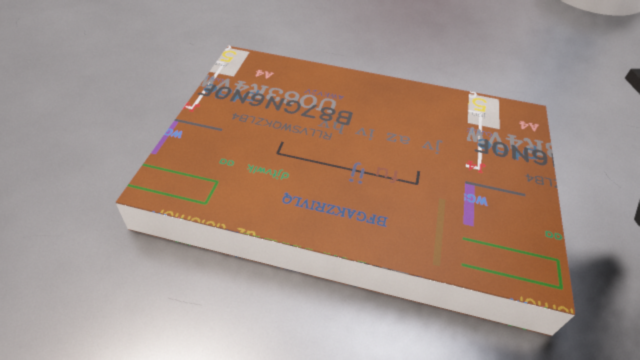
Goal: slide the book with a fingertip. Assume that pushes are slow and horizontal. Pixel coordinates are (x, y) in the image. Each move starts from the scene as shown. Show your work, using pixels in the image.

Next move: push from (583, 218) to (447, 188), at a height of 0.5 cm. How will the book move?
Center of mass: (357, 161)
The line of the push goes through the center of mass.
That leaves almost no lever to turn it.
Answer: It slides along with almost no turn.

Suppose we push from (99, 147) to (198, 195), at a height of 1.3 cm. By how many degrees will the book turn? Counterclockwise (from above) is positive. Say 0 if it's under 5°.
Center of mass: (357, 161)
Looking along the push, its line passes 6.2 cm right of the center of mass.
Pushing on the right turns it counterclockwise.
Answer: 11
